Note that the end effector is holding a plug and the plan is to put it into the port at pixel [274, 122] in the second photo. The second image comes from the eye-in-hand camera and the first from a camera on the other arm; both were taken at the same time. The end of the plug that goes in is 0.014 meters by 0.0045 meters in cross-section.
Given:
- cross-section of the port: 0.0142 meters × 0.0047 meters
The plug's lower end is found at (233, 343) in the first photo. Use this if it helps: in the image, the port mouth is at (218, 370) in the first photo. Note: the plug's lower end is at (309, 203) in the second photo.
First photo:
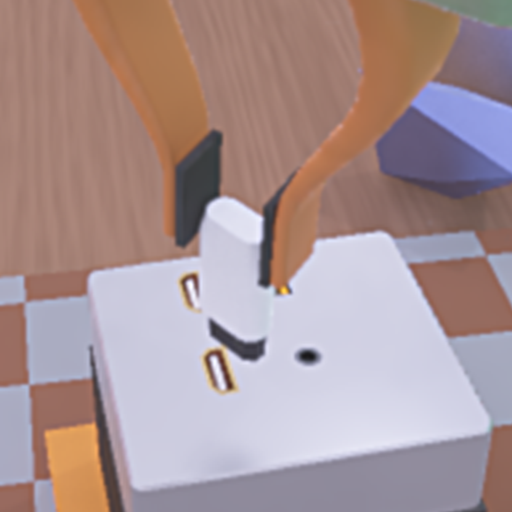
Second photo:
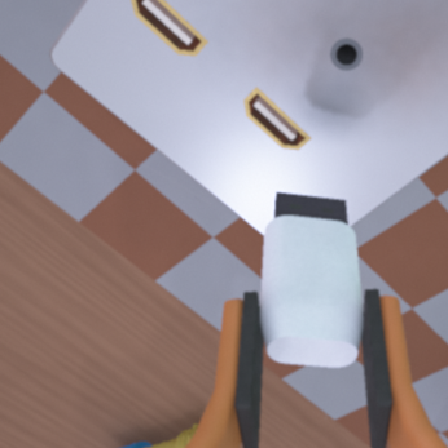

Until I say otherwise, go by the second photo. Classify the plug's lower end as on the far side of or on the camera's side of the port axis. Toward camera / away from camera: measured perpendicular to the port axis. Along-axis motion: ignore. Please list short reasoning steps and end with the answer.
The second photo: tip at (309, 203), port at (274, 122)
The first photo: tip at (233, 343), port at (218, 370)
Let g be the gap along the axis, d the offset away from the second photo's camera, and s the offset to the right in the second photo
s ≈ 10.8 mm
In the second photo it looks 12.9 mm out along the axis: 0.46 g + 0.89 d - 0.08 s = 12.9
In the first photo it looks 5.7 mm out along the axis: 0.73 g - 0.47 d - 0.49 s = 5.7
Solving: g = 18.8 mm, d = 5.8 mm
Final answer: far side

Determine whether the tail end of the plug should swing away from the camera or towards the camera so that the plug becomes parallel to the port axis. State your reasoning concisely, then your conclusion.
If it were straight, the plug would be seen about 34° from end-on
It's seen about 39° from end-on
Its tail end leans 39 - 34 = 5° away from the camera, so its tip points towards the camera
Final answer: towards

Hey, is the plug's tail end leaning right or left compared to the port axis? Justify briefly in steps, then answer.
Tip at (309, 203)
30 mm back along its center line: (312, 318)
If it were straight, that would be at (292, 304)
The difference has a component of 22.9 px right
At about 6.06 px/mm, that's 22.9 / 6.06 = 3.8 mm
Its tail end leans asin(3.8 / 30) = 7° that way, so its tip points left
Final answer: right

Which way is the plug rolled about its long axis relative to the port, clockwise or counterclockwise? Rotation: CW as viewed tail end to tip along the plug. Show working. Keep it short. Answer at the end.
Across its tip, its midline runs from (274, 199) to (343, 207)
Matched to the port, that would run from (283, 184) to (333, 221)
So it's rolled about 35° counterclockwise
Final answer: counterclockwise

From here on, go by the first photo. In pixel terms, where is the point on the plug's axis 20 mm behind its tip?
(236, 279)

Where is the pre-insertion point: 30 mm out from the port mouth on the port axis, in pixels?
(217, 267)

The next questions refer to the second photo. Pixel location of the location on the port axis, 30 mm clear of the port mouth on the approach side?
(251, 198)

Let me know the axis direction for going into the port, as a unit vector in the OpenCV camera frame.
[0.09, -0.64, 0.76]

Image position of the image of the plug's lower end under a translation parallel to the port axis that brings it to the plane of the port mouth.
(317, 157)

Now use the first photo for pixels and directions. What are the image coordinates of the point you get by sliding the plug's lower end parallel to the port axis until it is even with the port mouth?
(233, 406)

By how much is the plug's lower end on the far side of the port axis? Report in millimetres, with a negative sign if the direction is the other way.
-11.8

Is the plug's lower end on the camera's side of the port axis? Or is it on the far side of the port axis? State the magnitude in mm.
11.8 mm to the camera's side
